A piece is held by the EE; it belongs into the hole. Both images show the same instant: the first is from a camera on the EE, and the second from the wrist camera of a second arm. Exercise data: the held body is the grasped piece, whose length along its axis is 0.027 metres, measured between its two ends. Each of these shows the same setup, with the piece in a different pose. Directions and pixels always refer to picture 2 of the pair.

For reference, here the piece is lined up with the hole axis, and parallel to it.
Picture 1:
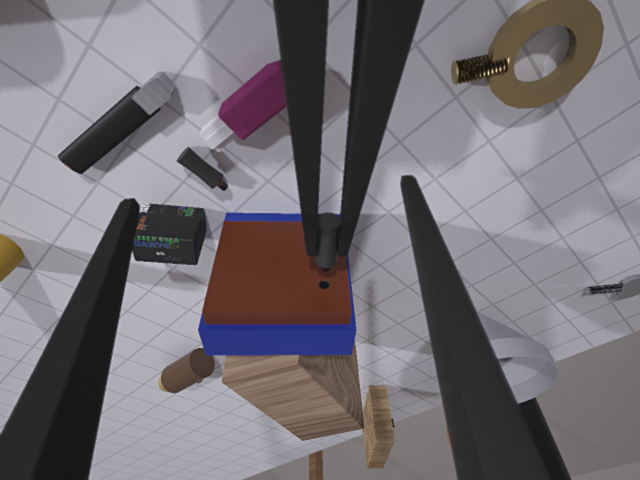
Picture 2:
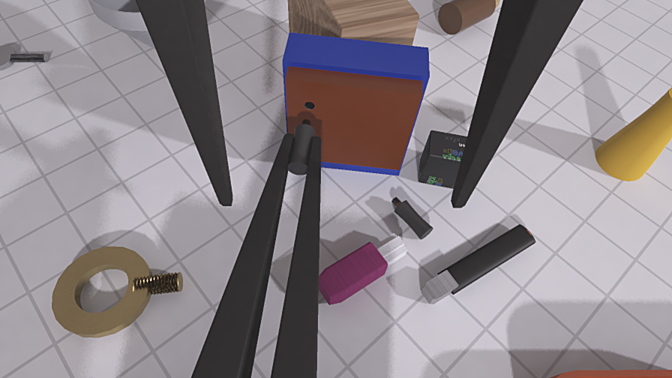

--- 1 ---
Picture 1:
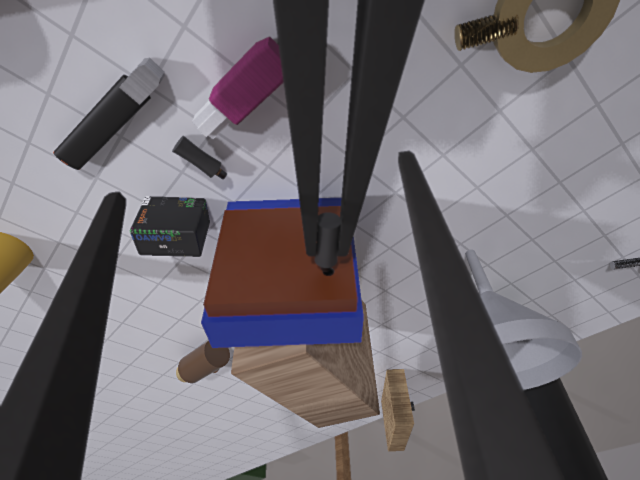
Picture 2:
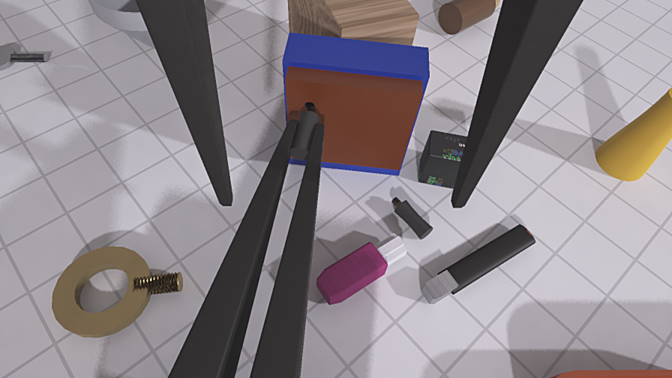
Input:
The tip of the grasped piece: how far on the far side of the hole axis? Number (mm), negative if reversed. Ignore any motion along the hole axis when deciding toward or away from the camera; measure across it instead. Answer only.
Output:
0.2
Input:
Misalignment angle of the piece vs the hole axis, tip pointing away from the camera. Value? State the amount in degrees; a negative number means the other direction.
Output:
-3
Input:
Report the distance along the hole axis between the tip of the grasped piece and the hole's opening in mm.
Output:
1.6 mm

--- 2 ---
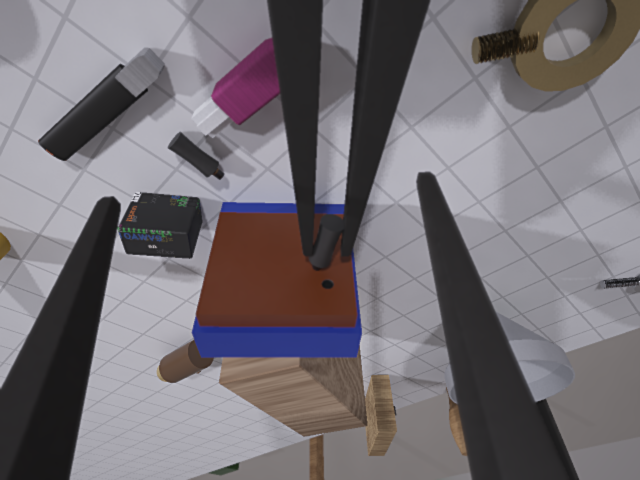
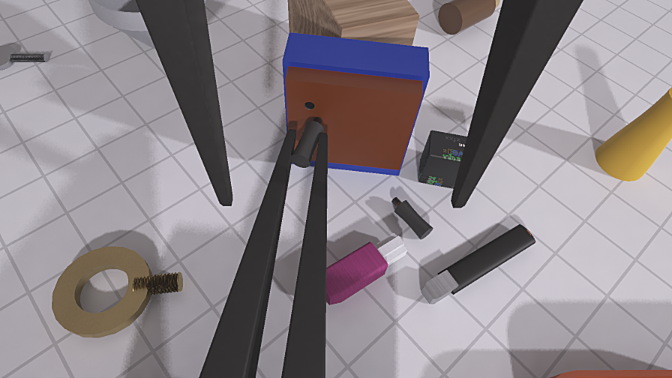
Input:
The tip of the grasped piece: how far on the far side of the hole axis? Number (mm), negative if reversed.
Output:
8.1
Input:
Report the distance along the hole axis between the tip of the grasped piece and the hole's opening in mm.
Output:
0.5 mm

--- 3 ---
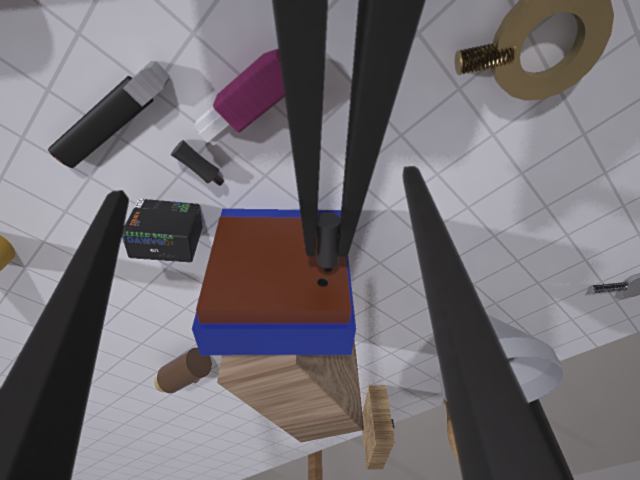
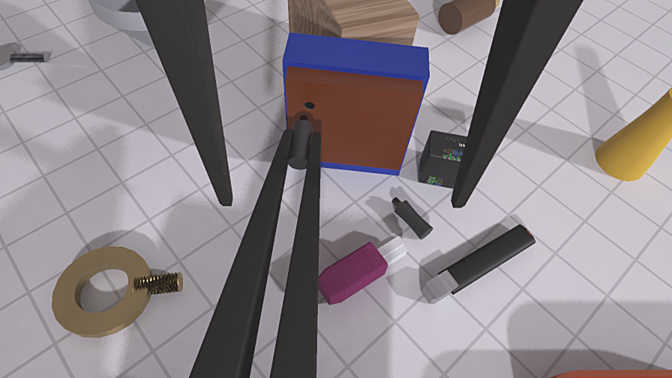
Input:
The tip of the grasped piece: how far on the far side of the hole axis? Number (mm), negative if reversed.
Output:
3.1
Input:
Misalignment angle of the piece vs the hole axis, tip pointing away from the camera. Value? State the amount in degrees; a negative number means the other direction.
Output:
0
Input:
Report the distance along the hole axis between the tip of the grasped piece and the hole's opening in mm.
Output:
5.5 mm
